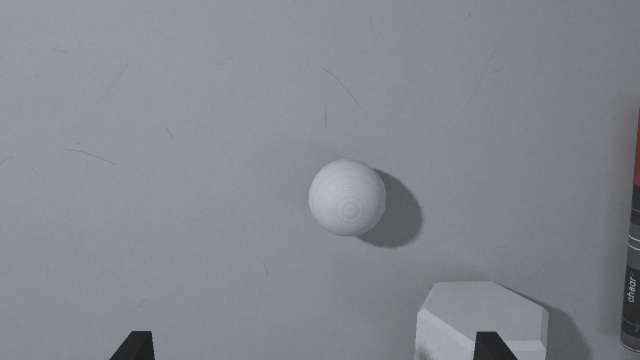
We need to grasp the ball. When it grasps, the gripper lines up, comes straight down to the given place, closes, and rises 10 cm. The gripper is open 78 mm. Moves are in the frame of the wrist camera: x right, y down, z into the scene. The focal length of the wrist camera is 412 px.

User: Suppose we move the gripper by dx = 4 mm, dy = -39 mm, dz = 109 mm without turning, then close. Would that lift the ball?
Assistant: Yes
